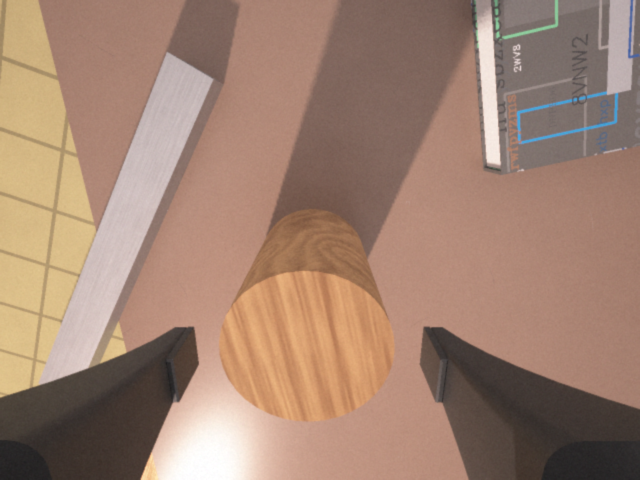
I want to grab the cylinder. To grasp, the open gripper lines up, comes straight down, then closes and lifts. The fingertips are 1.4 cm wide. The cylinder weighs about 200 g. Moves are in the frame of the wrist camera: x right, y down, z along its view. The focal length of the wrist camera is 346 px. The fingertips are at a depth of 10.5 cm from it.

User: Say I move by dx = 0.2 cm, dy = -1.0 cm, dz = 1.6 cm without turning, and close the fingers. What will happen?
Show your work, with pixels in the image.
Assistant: Open fingertips: (220, 302) and (414, 302)
Their height above the table: 10.2 cm
Way in: clear.
Between the pads: nothing. They close 0.2 cm short of it.
Answer: The fingers miss it, and close on air.

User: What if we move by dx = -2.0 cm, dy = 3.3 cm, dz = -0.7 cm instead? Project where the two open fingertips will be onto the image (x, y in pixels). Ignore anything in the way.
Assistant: (116, 469) and (356, 470)

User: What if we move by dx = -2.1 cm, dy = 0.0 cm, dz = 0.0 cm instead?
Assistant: (127, 345) and (350, 345)
